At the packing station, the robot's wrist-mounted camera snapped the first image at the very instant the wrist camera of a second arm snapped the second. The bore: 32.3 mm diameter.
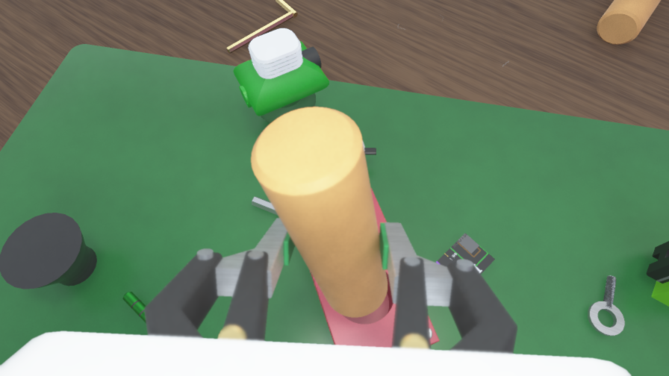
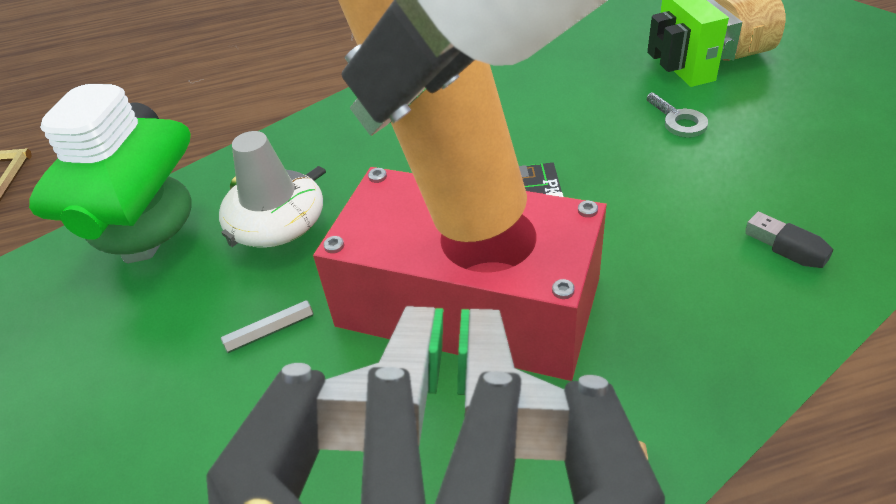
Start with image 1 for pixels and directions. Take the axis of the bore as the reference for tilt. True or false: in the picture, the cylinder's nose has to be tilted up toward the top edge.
True
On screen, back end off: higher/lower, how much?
Higher, 8°
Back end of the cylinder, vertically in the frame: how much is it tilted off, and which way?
8°, up
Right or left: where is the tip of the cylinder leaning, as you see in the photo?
right
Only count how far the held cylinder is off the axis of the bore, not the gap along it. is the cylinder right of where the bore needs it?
no
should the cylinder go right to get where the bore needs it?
yes
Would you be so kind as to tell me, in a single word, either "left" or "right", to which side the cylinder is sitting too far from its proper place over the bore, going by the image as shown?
left
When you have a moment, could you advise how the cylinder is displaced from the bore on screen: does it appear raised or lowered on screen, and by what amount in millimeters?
Lowered, 1.1 mm
